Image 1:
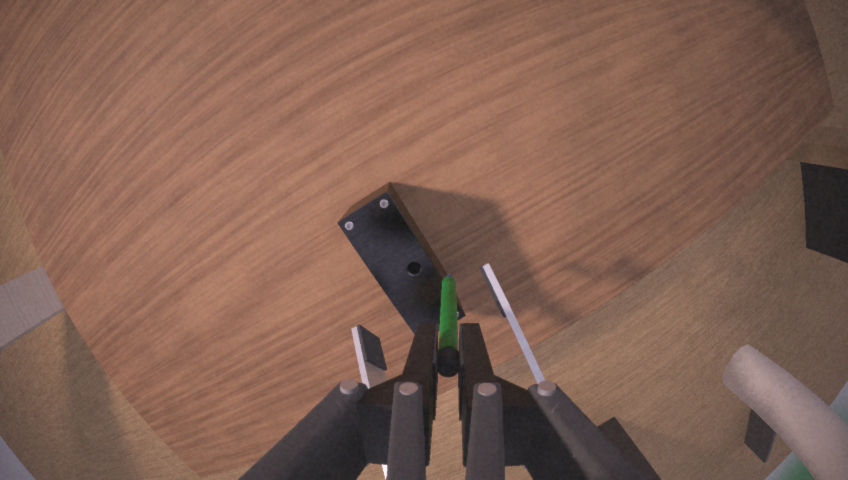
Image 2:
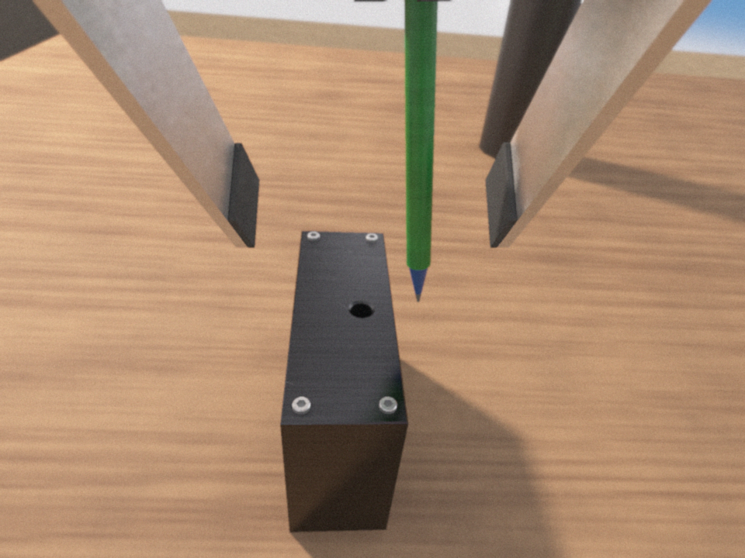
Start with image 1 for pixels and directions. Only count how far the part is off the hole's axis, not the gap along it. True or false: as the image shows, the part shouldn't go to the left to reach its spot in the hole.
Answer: False
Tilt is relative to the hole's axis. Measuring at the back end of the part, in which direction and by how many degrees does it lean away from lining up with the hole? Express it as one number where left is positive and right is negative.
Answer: +8°
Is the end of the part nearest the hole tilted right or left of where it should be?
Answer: right
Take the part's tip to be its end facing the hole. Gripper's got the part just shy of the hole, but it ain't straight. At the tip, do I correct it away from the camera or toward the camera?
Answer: Toward
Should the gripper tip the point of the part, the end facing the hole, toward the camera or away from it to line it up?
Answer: Toward the camera
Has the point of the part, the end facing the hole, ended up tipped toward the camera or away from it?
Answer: Away from it
